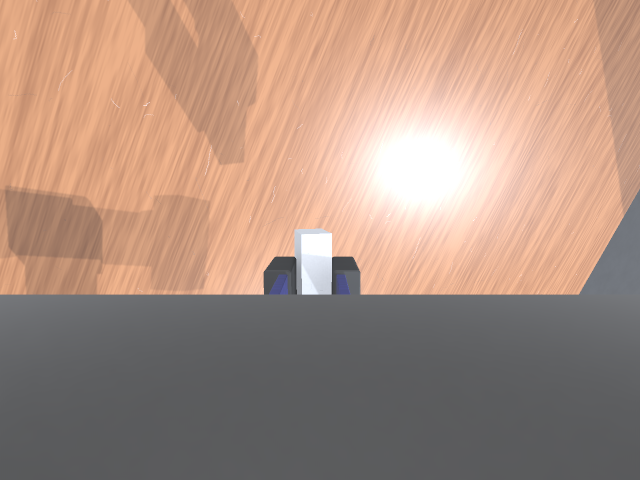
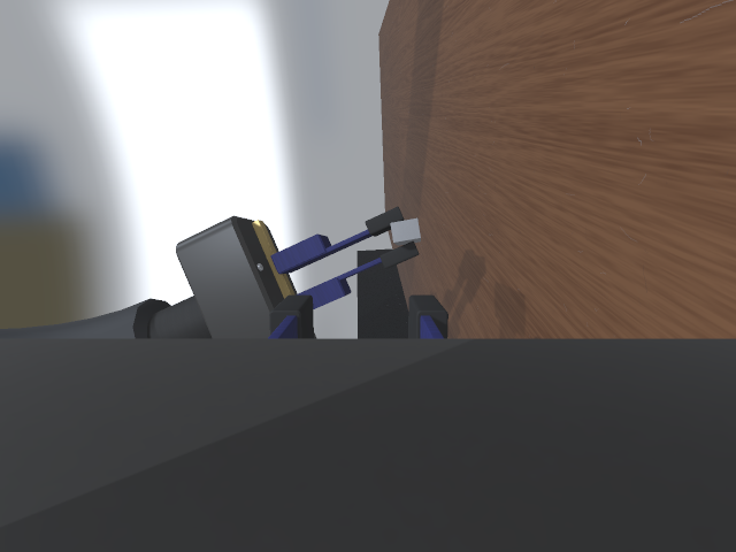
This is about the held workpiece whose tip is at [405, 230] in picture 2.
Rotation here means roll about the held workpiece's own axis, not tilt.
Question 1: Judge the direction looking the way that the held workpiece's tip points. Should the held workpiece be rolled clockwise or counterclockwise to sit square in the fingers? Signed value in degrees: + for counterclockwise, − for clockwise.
-14
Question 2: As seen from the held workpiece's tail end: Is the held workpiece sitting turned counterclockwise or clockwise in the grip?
Counterclockwise
